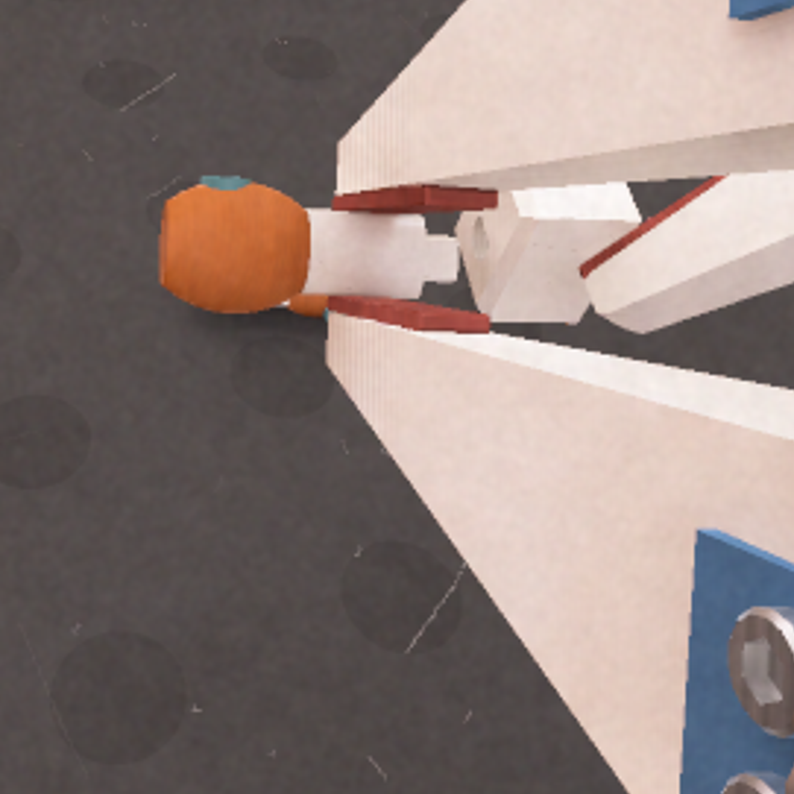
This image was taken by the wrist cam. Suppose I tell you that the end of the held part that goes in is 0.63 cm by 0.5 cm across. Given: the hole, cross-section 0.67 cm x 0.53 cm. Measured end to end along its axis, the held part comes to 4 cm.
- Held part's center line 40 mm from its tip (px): (166, 243)
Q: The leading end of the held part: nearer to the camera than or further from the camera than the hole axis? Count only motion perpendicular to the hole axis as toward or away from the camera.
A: Nearer
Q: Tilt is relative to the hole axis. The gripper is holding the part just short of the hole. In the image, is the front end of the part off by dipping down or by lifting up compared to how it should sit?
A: down
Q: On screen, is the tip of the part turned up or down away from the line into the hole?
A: down
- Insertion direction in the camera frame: [0.98, 0.02, 0.18]
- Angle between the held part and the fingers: 90 deg
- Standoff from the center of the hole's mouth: 6 mm
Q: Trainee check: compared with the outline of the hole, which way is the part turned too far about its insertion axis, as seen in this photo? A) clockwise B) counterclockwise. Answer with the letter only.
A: A
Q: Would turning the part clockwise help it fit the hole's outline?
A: No.
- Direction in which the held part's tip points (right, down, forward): [0.97, 0.05, 0.22]
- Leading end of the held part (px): (453, 259)
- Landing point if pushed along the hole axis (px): (496, 260)
